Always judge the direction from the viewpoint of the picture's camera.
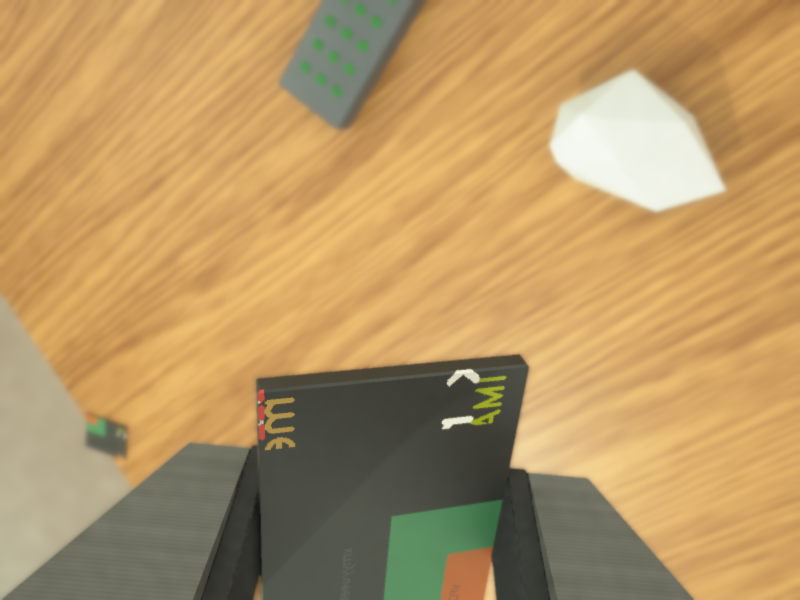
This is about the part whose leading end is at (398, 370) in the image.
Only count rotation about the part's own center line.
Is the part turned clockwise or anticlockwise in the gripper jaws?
Anticlockwise
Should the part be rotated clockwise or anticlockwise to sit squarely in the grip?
Clockwise
